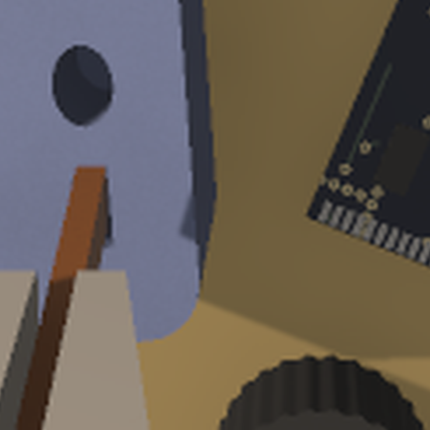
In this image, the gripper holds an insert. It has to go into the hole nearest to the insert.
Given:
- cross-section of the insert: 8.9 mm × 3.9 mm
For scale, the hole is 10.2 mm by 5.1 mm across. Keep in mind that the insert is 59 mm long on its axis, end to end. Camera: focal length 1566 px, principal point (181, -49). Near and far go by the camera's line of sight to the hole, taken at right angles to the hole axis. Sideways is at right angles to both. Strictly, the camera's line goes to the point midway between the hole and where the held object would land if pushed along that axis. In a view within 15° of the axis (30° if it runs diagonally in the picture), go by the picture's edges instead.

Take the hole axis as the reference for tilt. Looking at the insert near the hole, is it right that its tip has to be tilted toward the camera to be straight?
No
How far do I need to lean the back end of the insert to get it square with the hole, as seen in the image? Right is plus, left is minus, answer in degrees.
-6°
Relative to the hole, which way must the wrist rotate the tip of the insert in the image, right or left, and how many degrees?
Right, 6 degrees
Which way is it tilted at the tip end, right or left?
left
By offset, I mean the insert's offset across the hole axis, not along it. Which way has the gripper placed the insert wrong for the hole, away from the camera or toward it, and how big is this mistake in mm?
Toward the camera, 6.2 mm.
